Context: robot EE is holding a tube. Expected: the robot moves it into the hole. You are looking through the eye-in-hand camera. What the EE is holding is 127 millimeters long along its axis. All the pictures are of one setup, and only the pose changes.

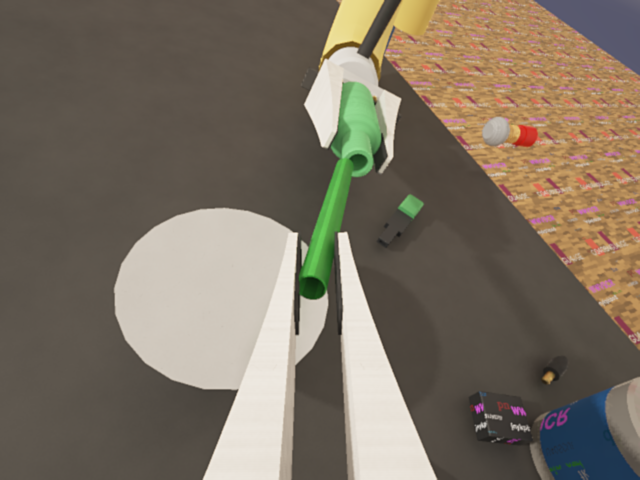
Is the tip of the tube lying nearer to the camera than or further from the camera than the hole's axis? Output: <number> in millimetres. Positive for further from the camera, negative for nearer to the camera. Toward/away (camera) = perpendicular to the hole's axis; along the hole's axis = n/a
-2
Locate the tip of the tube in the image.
(344, 166)
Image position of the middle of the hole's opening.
(357, 163)
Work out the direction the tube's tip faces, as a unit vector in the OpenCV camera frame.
[0.15, -0.49, 0.86]
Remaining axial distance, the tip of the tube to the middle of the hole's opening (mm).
7 mm

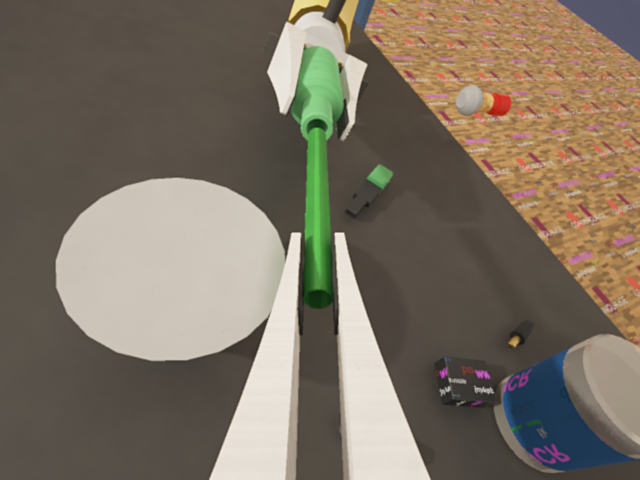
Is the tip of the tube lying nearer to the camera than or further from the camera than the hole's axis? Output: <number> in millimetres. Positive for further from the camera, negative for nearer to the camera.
0
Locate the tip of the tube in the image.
(317, 136)
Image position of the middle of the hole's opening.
(317, 129)
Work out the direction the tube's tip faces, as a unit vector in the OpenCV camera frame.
[-0.01, -0.66, 0.75]
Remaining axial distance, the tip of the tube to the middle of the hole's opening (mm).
10 mm

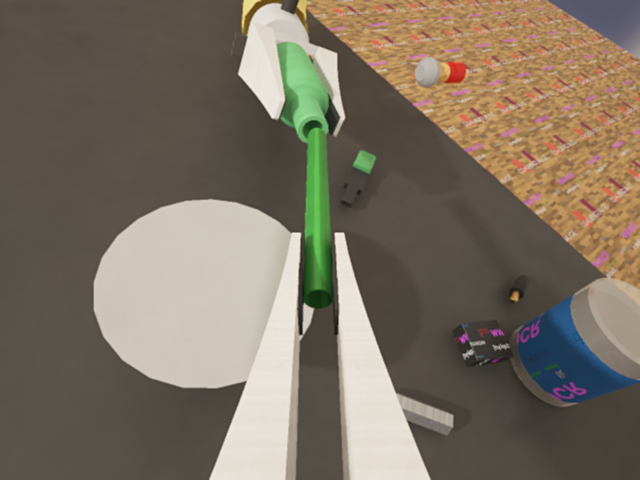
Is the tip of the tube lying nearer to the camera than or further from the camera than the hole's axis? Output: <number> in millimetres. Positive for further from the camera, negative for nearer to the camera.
-2
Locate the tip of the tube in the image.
(317, 136)
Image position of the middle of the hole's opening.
(312, 130)
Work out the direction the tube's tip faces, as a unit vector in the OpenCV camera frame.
[-0.01, -0.66, 0.75]
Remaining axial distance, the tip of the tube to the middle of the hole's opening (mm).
13 mm

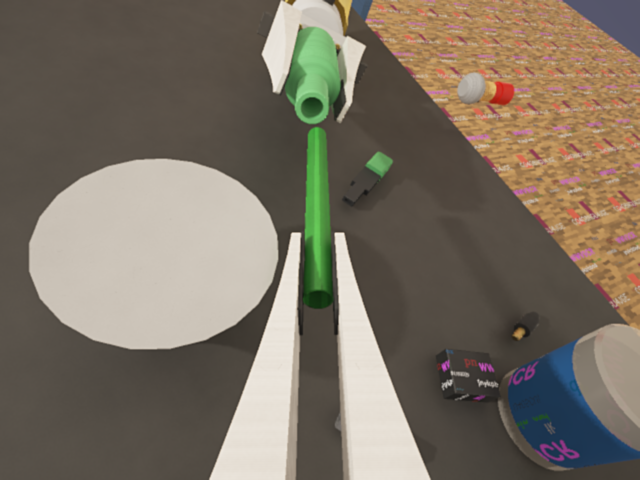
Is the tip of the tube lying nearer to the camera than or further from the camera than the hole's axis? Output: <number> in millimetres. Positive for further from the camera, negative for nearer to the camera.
14
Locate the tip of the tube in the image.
(317, 135)
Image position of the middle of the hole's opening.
(312, 108)
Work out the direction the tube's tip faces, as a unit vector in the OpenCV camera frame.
[-0.01, -0.66, 0.75]
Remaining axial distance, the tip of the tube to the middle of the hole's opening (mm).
6 mm

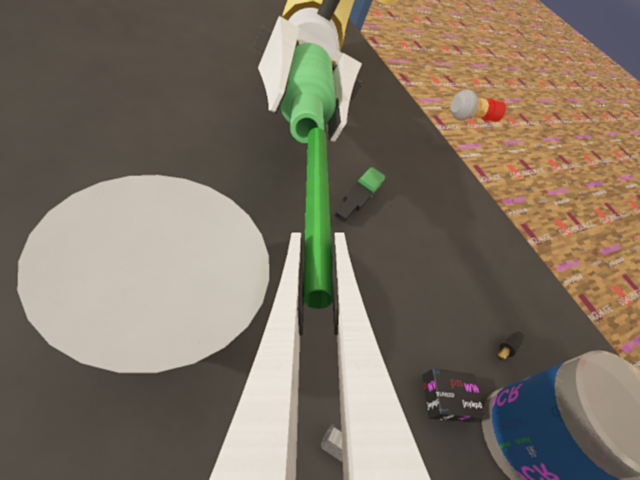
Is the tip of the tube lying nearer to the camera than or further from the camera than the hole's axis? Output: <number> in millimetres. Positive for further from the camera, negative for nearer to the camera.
5
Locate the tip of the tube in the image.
(317, 136)
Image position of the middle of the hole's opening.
(306, 128)
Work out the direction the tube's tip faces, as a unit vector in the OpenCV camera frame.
[-0.01, -0.66, 0.75]
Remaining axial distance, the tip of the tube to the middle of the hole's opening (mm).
0 mm

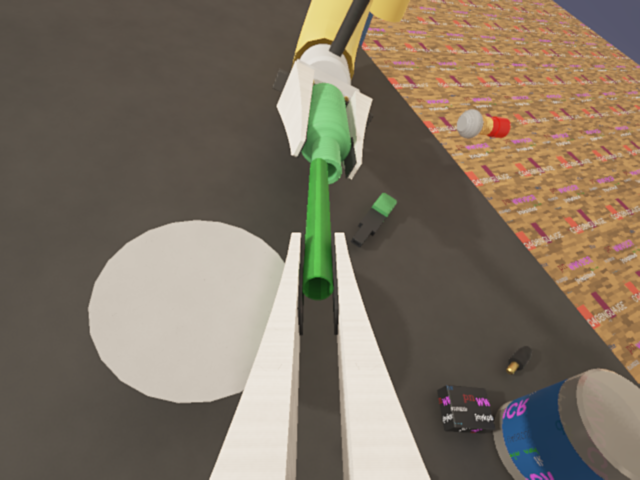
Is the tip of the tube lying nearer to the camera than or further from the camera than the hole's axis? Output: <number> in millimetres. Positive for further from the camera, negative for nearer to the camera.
-9
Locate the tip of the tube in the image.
(318, 166)
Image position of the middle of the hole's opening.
(326, 171)
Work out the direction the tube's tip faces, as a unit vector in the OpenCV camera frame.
[0.00, -0.50, 0.87]
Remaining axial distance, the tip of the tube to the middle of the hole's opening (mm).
7 mm

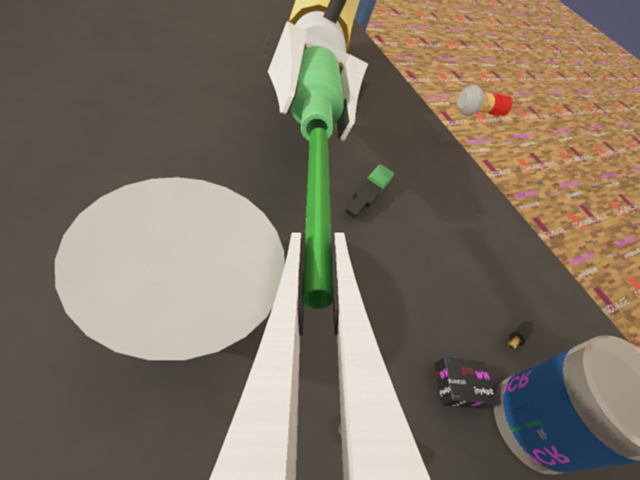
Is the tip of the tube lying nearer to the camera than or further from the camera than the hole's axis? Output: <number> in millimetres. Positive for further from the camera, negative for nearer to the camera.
0
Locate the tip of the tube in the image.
(318, 136)
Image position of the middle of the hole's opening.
(317, 128)
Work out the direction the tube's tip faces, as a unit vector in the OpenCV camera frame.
[0.00, -0.66, 0.75]
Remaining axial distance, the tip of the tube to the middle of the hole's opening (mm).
10 mm
